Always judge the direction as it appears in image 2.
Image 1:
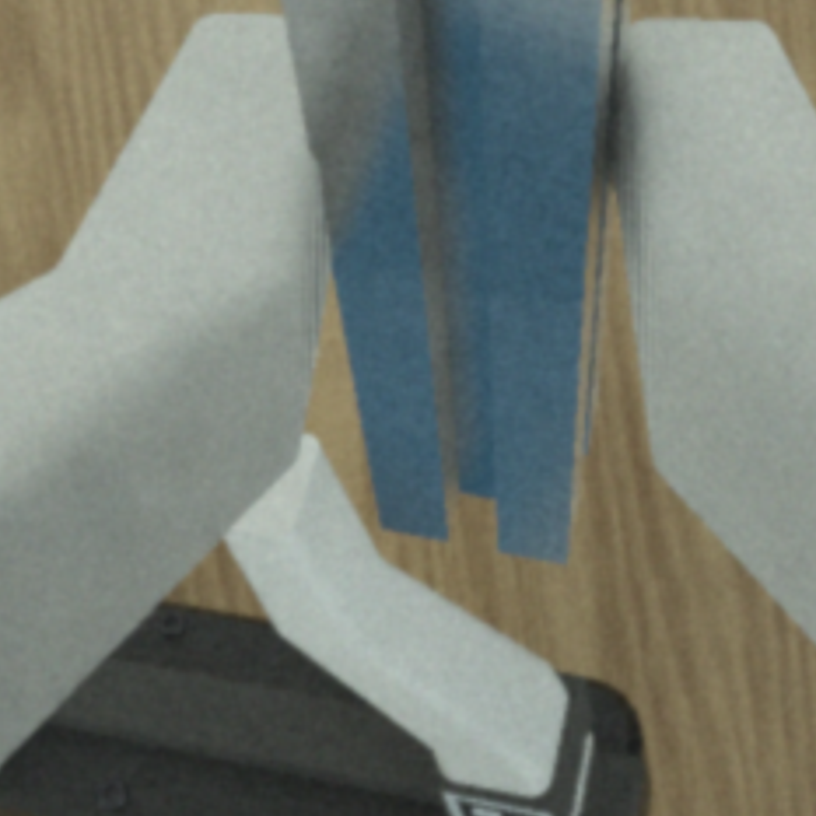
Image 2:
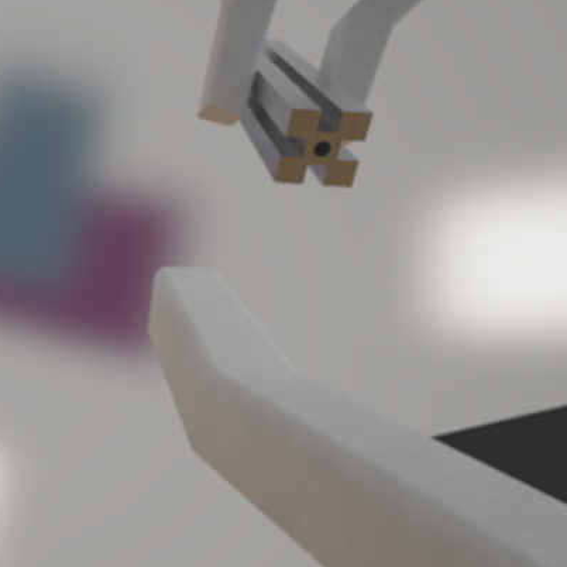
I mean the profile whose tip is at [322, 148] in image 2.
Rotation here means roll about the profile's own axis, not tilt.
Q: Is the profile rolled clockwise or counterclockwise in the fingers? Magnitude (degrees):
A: counterclockwise, 11°

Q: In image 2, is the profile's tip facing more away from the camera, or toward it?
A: toward
